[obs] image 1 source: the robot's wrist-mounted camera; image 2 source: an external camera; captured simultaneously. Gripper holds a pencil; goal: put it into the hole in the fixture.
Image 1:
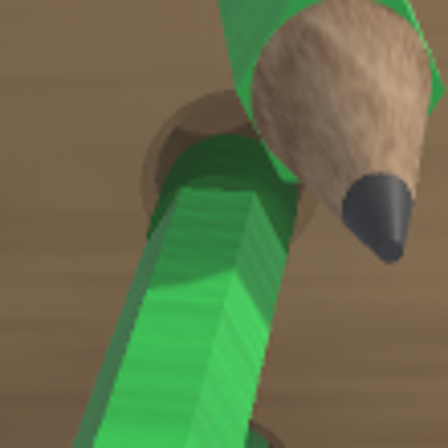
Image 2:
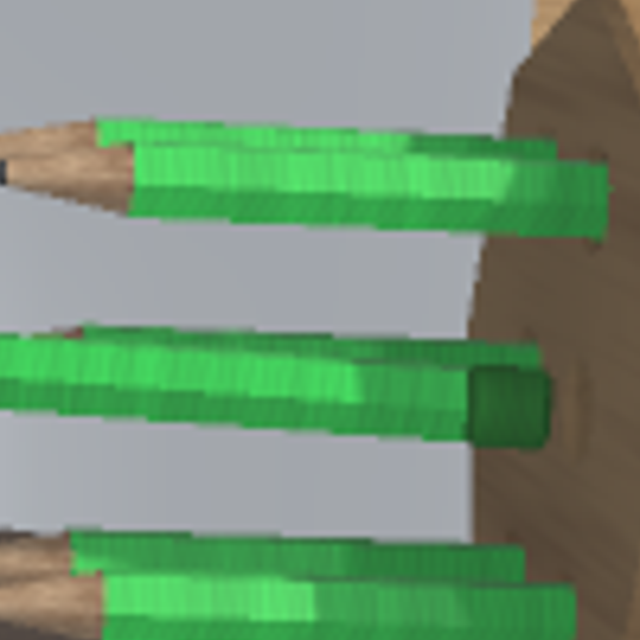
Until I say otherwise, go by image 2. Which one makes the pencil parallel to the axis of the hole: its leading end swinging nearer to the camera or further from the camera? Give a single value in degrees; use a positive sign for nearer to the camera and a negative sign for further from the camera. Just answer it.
-10
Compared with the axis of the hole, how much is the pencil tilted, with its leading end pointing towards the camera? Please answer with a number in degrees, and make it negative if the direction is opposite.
+10
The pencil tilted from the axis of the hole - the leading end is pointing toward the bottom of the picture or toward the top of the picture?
Down
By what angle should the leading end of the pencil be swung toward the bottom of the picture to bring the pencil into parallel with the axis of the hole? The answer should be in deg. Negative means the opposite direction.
-2
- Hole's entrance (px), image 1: (231, 181)
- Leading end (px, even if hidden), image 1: (231, 197)
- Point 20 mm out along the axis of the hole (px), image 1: (251, 288)
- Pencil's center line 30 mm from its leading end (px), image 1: (181, 367)
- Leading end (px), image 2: (549, 410)
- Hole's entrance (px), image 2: (577, 412)
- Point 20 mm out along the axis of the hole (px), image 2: (418, 405)
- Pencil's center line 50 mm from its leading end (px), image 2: (143, 381)
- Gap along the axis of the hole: 3.5 mm
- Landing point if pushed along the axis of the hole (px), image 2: (577, 411)
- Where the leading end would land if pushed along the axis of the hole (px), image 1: (227, 180)
